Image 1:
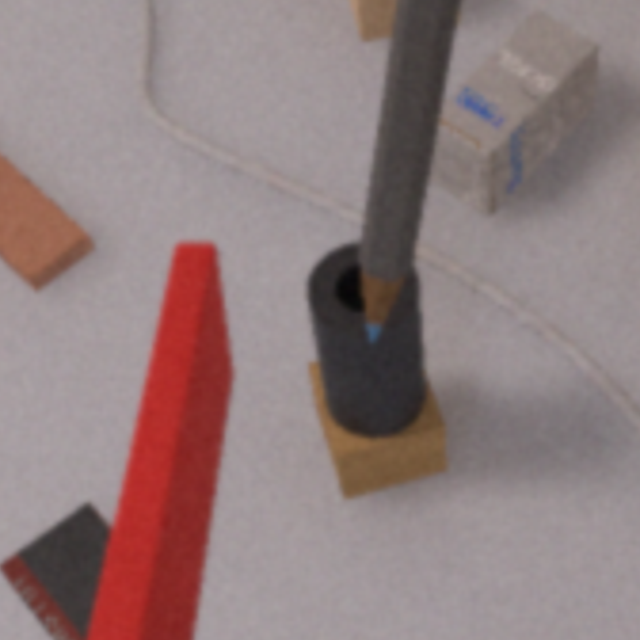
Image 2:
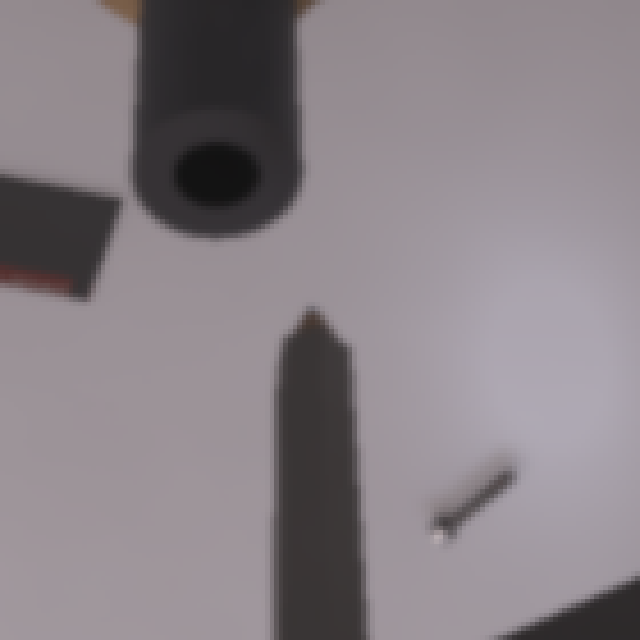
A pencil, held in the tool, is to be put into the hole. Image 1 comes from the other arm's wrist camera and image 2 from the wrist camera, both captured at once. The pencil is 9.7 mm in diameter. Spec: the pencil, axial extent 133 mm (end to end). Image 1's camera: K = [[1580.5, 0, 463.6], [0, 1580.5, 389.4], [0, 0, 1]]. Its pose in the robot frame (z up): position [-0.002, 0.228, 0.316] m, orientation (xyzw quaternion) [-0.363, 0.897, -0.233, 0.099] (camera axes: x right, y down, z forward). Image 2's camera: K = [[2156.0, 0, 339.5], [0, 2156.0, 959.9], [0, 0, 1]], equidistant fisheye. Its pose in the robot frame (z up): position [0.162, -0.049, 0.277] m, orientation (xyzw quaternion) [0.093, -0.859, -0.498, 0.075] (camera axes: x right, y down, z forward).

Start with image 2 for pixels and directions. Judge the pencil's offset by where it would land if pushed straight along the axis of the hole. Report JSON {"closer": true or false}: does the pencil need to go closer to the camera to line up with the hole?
{"closer": true}
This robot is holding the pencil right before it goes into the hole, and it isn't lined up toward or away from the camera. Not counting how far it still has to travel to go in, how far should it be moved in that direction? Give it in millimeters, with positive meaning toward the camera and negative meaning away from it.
+13.9 mm
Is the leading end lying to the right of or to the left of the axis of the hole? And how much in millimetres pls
right, 11.8 mm
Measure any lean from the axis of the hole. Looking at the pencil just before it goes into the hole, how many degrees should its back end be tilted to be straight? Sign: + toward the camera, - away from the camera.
-21°
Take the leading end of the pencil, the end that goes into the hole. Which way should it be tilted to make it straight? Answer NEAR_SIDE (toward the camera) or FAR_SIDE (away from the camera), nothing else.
NEAR_SIDE
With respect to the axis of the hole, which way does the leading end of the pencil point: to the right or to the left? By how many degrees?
right, 1°
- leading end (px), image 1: (372, 339)
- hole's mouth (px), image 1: (363, 288)
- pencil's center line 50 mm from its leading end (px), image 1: (412, 100)
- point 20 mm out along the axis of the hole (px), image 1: (356, 227)
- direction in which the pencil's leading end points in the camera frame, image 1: [-0.16, 0.74, 0.66]
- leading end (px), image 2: (312, 308)
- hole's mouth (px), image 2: (216, 175)
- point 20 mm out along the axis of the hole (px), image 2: (216, 280)
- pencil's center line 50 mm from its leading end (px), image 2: (316, 480)
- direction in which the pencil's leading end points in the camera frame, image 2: [-0.02, -0.63, 0.78]
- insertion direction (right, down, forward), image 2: [-0.04, -0.87, 0.49]
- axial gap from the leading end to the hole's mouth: 10.7 mm
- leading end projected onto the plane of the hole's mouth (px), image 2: (310, 253)
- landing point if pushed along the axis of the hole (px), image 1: (375, 369)
